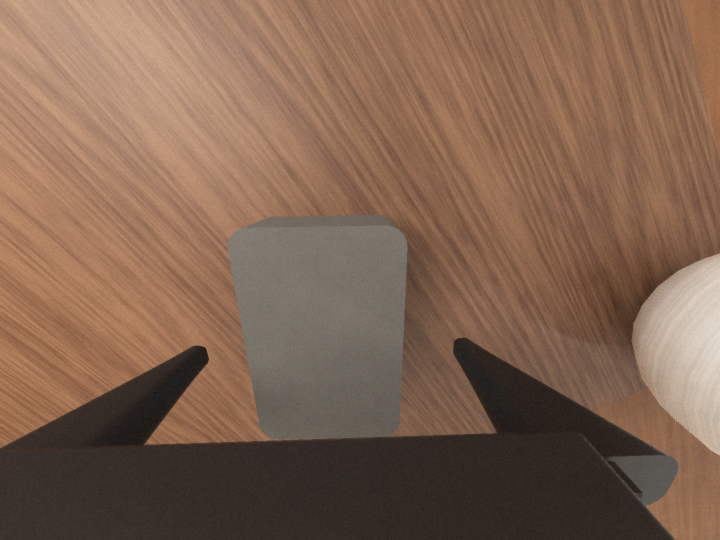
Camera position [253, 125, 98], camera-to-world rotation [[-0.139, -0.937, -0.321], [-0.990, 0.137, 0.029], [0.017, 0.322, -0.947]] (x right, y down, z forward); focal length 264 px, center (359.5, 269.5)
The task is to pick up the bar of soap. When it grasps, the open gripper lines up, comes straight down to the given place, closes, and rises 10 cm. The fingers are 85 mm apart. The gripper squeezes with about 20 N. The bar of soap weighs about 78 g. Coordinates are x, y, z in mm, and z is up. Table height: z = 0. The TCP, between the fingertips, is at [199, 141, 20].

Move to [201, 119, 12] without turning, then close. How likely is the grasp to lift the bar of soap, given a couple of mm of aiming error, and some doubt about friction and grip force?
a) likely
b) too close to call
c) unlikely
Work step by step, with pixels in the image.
Open fingertips: [276, 327] and [505, 320]
Their height above the table: 12 mm
Way in: a finger hits the bar of soap at [261, 352].
Answer: c
